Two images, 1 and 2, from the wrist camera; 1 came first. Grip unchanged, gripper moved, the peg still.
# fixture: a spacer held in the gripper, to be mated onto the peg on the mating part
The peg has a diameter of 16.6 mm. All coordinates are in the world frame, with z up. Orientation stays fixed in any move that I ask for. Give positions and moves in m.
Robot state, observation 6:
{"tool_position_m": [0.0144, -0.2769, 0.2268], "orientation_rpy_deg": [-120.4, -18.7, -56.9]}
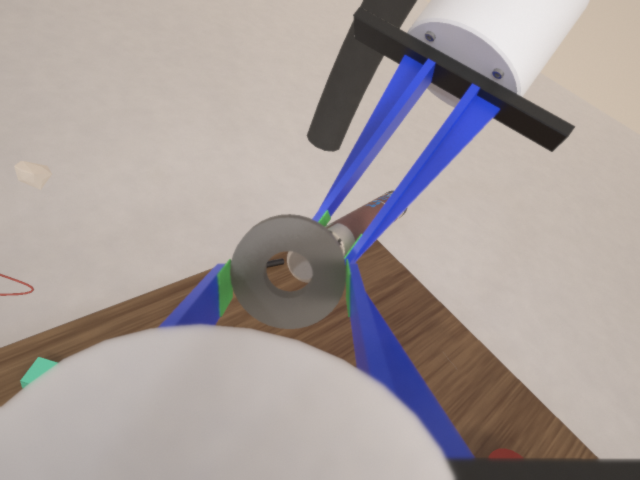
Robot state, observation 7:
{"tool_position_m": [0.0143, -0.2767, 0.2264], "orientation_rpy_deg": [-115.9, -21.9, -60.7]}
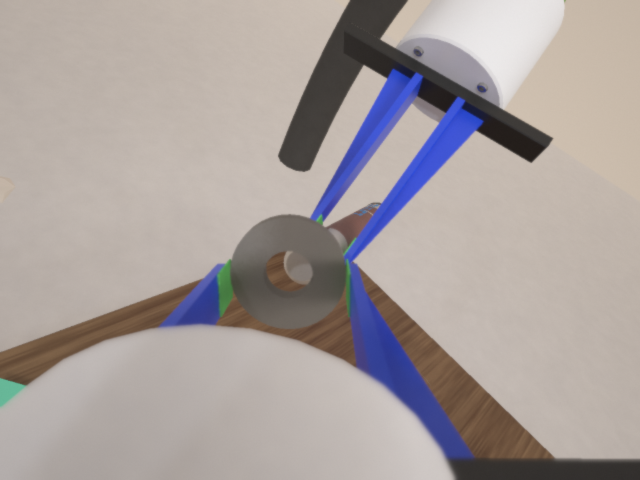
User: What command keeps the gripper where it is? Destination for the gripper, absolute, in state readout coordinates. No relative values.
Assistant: [0.0143, -0.2767, 0.2264]

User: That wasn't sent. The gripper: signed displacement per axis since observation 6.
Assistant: [-0.0001, 0.0002, -0.0004]
